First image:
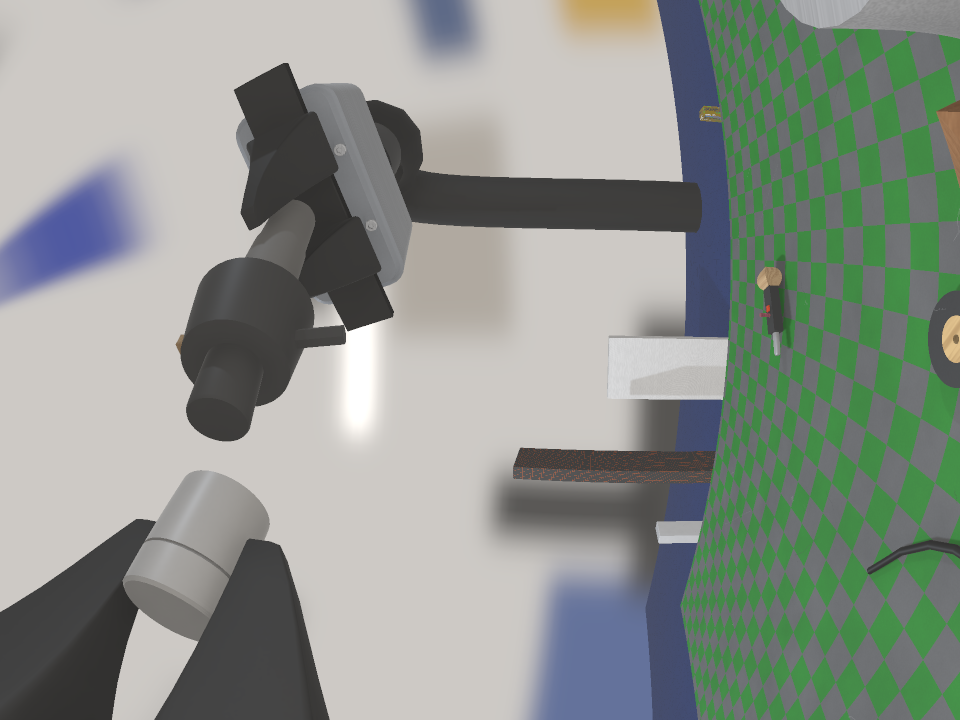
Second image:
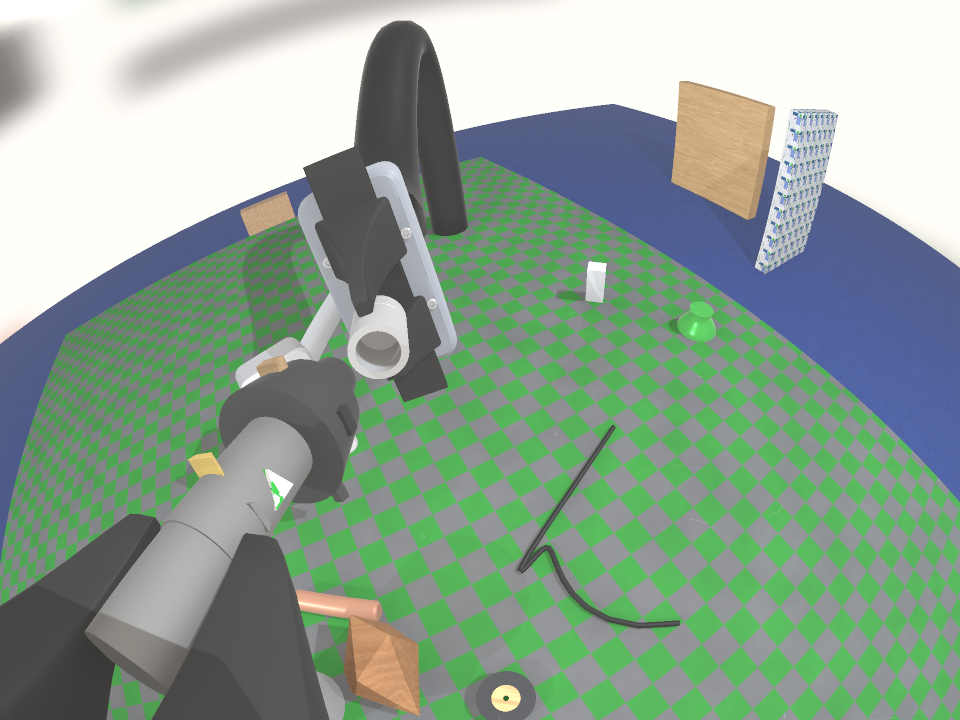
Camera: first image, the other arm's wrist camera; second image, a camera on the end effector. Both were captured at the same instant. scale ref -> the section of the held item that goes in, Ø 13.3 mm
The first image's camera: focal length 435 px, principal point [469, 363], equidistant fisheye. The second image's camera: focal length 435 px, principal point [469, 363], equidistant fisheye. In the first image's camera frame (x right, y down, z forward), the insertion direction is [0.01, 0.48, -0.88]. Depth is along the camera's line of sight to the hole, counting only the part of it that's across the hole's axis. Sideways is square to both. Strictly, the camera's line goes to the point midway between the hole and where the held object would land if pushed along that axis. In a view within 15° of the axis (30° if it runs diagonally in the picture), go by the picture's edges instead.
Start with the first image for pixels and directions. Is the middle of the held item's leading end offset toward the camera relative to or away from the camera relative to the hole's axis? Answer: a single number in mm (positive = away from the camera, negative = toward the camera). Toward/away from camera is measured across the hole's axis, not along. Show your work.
The first image: tip at [217, 420], hole at [224, 507]
The second image: tip at [334, 377], hole at [378, 352]
Let g be the gap along the axis, d the offset away from the first image's camera, and s the offset to the right in the first image
s ≈ -9.8 mm
In the first image it looks 13.4 mm out along the axis: 0.83 g - 0.55 d - 0.04 s = 13.4
In the second image it looks 7.5 mm out along the axis: 0.47 g - 0.81 d + 0.35 s = 7.5
Solving: g = 10.9 mm, d = -7.1 mm
Answer: -7.1
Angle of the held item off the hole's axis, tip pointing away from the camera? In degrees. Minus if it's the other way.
+5
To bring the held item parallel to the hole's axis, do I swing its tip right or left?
Left
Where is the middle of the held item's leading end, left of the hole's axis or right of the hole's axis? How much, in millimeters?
9.8 mm left
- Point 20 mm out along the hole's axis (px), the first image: [260, 441]
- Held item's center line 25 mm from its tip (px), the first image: [244, 337]
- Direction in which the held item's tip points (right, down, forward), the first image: [0.15, 0.67, -0.72]
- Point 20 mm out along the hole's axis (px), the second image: [376, 388]
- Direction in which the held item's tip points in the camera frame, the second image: [0.11, -0.43, 0.90]
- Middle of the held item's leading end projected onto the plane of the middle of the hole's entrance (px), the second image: [338, 359]
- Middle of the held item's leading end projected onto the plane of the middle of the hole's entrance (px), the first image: [191, 456]
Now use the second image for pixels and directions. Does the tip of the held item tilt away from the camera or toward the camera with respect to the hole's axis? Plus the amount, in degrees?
0°
